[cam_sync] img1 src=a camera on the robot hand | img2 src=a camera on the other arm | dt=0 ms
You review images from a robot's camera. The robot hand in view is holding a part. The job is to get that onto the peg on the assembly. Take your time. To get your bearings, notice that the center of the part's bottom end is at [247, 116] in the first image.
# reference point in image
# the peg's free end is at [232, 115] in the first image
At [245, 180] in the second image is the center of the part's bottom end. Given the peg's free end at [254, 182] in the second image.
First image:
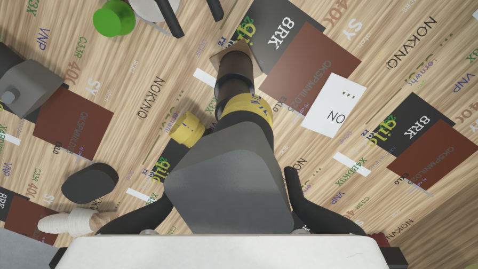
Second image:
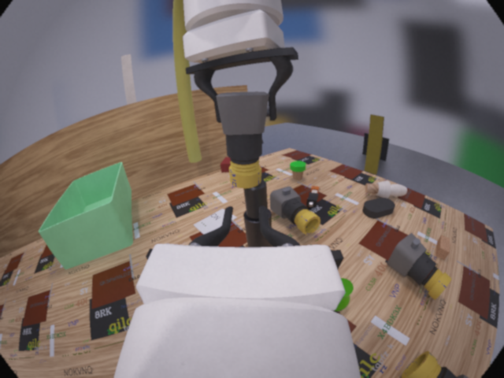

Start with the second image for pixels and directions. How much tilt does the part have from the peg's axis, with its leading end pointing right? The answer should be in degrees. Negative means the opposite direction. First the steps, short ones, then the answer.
Leading end at [245, 180]
50 mm back along its center line: [243, 125]
If it were straight, that would be at [239, 125]
The difference has a component of 4.0 px right
At about 1.24 px/mm, that's 4.0 / 1.24 = 3.2 mm
Its tail end leans asin(3.2 / 50) = 4° that way, so its leading end points left
So: -4
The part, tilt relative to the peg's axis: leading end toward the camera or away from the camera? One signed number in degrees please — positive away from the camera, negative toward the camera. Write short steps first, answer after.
If it were straight, the part would be seen about 65° from end-on
It's seen about 59° from end-on
Its tail end leans 65 - 59 = 6° toward the camera, so its leading end points away from the camera
So: 6
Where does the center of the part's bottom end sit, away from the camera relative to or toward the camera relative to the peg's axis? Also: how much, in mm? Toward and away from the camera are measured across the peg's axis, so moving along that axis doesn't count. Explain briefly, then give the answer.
The second image: leading end at [245, 180], peg at [254, 182]
The first image: leading end at [247, 116], peg at [232, 115]
Let g be the gap along the axis, d the offset away from the second image's camera, and s the offset to the right in the second image
s ≈ -7.9 mm
In the second image it looks 3.0 mm out along the axis: 0.9 g + 0.45 d + 0.01 s = 3.0
In the first image it looks 0.0 mm out along the axis: 0.45 g + 0.77 d + 0.45 s = 0.0
Solving: g = 1.6 mm, d = 3.7 mm
So: away, 3.7 mm
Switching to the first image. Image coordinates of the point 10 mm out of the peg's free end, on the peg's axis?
[232, 123]
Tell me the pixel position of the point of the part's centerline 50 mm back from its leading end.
[237, 164]
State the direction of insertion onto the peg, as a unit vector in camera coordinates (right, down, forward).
[0.01, -0.51, 0.86]
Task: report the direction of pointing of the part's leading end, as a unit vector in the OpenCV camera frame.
[0.11, -0.46, 0.88]
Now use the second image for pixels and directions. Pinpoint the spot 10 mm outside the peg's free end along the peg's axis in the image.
[253, 172]
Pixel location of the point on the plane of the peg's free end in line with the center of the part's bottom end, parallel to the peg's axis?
[245, 181]
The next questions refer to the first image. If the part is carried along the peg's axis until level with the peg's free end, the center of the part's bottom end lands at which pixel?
[247, 115]
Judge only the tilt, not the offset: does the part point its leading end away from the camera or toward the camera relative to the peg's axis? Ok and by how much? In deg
away, 3°
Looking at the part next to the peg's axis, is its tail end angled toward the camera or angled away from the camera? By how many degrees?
toward, 3°
